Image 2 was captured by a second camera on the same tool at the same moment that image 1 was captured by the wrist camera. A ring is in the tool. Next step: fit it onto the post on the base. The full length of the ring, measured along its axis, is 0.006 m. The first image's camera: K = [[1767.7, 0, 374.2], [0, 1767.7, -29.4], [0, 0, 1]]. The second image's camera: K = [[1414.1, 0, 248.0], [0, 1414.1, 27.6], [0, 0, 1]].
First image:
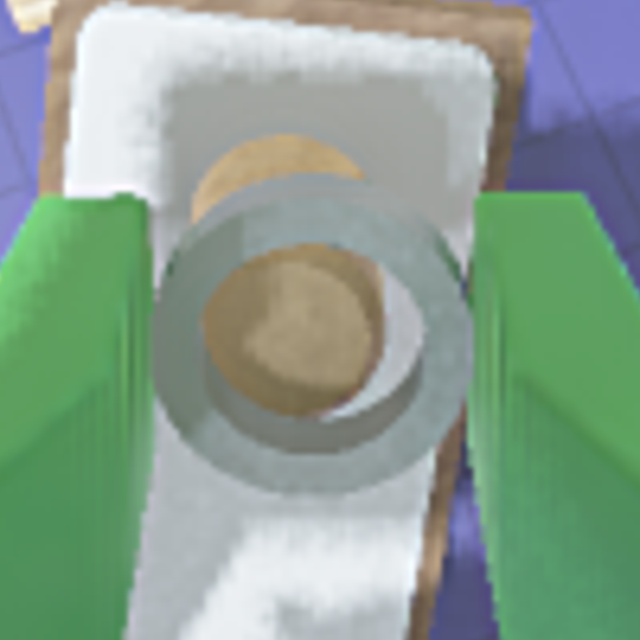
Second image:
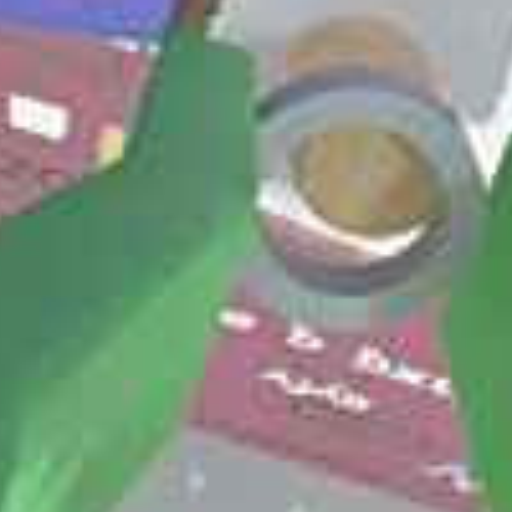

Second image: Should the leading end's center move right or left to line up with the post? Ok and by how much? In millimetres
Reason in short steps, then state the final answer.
Leading end at (347, 185), post at (380, 165)
Gap along the axis ≈ 1.0 mm
Pushed straight on, it lands at (346, 181)
Its miss has a component of 37.0 px left
Scale that way ≈ 9.81 px/mm
Offset = 37.0 / 9.81 = 3.8 mm
=> 3.8 mm right
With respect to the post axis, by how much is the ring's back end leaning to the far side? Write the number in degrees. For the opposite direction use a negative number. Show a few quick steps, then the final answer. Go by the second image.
If it were straight, the ring would be seen about 24° from end-on
It's seen about 28° from end-on
Its back end leans 28 - 24 = 4° to the far side, so its leading end points to the near side
=> 4
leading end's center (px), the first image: (313, 319)
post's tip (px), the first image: (280, 341)
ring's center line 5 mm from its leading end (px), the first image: (311, 346)
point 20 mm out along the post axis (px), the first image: (276, 477)
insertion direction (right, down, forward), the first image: [-0.03, -0.31, 0.95]
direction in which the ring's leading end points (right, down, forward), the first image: [0.00, -0.25, 0.97]
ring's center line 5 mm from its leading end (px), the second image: (352, 209)
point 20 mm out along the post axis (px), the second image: (405, 253)
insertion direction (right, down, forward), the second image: [-0.02, -0.29, 0.96]
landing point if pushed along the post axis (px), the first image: (313, 313)
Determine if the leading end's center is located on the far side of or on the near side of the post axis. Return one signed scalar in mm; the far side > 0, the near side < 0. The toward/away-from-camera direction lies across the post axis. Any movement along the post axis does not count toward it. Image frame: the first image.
-2.7
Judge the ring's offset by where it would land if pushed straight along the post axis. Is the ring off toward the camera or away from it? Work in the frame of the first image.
toward
